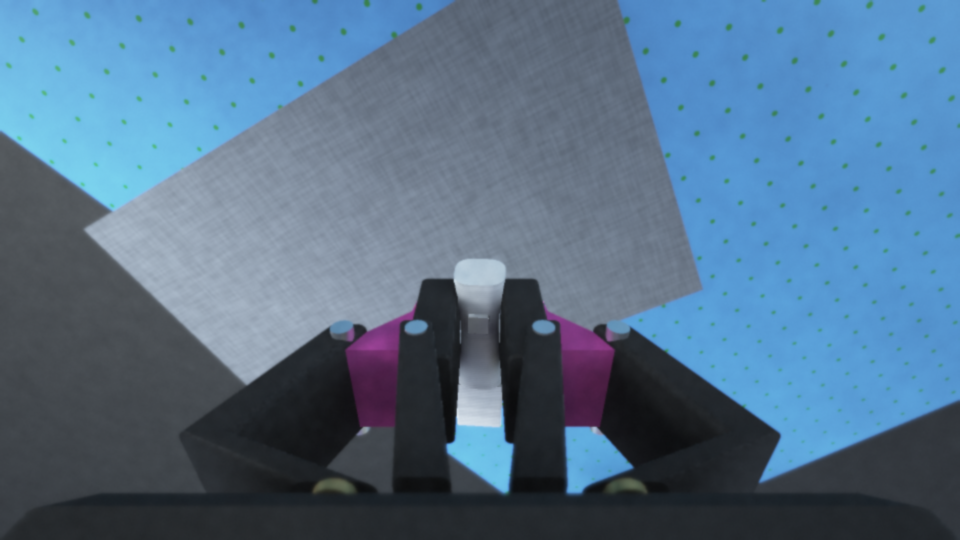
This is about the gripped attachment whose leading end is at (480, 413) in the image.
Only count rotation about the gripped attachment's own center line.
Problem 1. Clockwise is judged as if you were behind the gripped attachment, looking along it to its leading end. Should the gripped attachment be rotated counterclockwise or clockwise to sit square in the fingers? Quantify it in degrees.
counterclockwise, 4°
